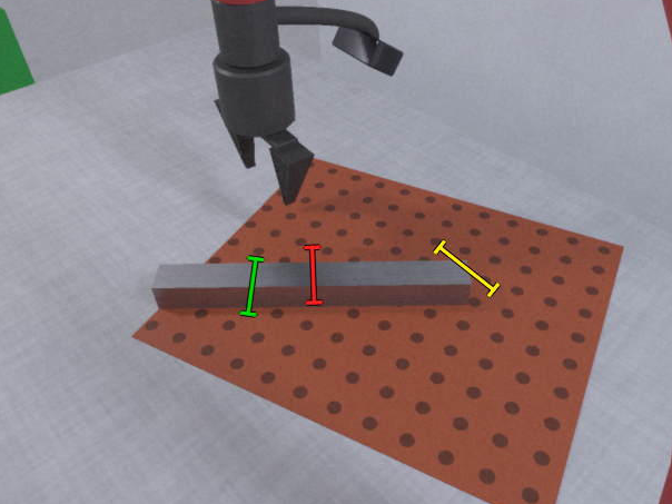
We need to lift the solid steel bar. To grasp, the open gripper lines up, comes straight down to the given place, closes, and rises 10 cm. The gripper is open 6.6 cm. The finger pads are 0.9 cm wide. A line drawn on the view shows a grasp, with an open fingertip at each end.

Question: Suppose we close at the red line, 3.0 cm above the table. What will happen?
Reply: The fingers miss it, and close on air.
